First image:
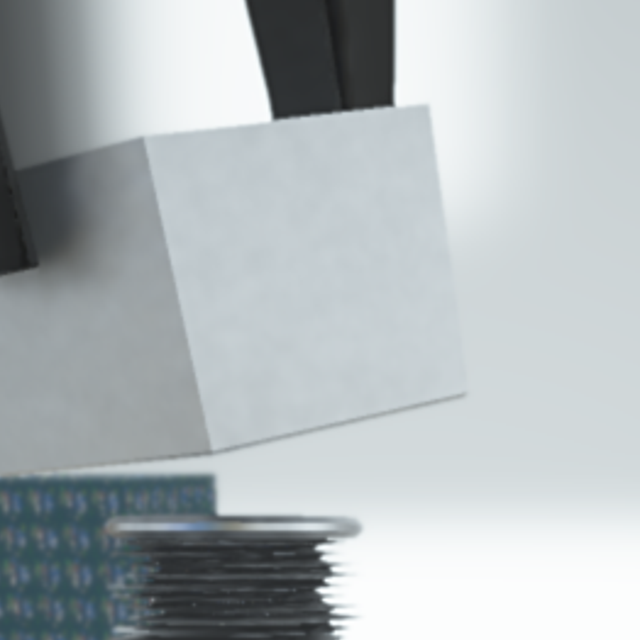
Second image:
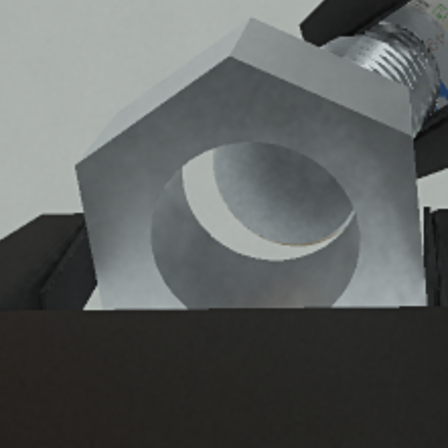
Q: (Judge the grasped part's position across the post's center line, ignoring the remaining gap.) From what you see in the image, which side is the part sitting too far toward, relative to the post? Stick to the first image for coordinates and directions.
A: The right
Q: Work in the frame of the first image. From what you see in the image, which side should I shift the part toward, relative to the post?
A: The left
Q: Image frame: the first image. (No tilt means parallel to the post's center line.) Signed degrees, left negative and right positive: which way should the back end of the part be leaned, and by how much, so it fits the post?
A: +11°
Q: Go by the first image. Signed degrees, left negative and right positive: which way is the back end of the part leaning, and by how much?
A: -11°
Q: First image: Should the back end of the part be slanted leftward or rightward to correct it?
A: It should be slanted rightward.
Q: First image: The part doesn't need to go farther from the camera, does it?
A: Yes, it does.
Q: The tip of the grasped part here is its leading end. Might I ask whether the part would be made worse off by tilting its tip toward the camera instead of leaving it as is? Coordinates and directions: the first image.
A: No
